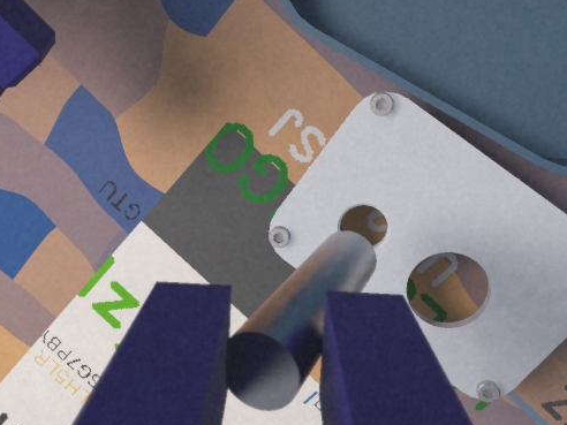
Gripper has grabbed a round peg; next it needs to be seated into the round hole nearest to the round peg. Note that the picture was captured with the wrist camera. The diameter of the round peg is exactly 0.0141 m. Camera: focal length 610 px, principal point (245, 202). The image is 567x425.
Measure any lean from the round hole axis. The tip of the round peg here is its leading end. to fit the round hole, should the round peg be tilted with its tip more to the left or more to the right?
left

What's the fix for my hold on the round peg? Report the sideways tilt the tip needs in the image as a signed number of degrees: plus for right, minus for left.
-13°

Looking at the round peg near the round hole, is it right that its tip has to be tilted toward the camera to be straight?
No

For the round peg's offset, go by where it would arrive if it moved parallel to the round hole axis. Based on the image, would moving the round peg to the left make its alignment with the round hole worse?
Yes

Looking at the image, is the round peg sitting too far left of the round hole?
Yes

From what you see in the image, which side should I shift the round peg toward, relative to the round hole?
The right

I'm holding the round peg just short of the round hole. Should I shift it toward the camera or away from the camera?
I should shift it away from the camera.

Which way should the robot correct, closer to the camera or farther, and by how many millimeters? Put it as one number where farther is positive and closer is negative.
+3.5 mm
